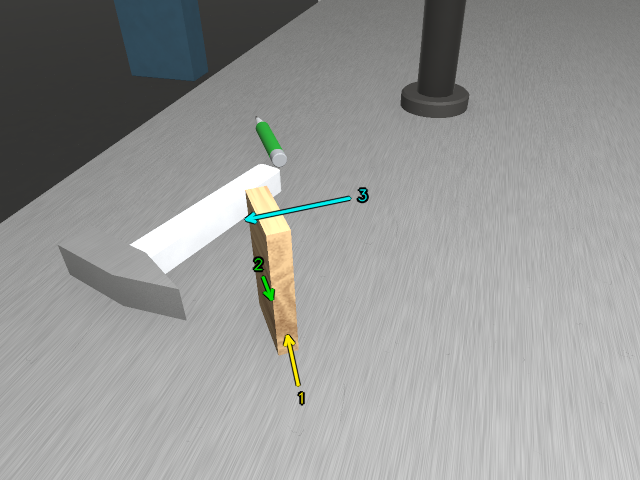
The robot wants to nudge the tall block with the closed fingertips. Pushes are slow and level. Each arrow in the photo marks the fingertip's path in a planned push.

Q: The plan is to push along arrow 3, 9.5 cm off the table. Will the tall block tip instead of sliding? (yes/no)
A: yes
